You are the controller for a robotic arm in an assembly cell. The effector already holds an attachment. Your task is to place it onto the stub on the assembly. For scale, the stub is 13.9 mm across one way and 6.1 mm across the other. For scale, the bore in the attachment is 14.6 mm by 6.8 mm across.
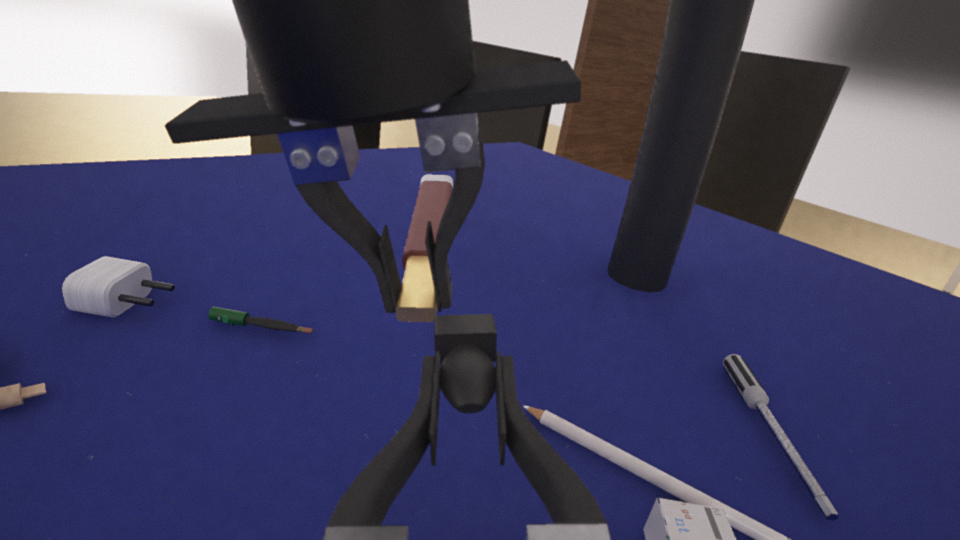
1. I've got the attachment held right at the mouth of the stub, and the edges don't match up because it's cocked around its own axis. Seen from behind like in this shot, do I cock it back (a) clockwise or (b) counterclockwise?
a
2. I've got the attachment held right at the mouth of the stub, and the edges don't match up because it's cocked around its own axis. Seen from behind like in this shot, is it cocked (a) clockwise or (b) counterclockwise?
b
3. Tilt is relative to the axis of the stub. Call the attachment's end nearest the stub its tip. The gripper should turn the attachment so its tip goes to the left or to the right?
So the tip goes to the right.
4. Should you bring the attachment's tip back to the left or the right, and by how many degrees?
The right, 3°
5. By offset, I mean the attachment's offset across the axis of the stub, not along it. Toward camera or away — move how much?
3 mm toward the camera.
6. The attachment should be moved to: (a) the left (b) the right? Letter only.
a
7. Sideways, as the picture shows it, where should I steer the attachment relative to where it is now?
Further left
